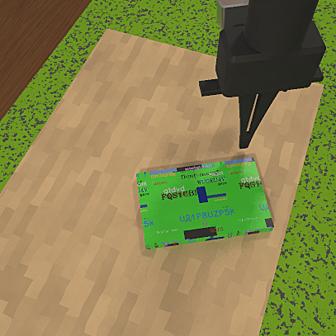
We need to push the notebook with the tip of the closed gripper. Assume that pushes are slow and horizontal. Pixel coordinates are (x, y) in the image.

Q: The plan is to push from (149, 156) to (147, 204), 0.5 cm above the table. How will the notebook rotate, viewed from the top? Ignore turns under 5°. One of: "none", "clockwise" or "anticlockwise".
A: anticlockwise
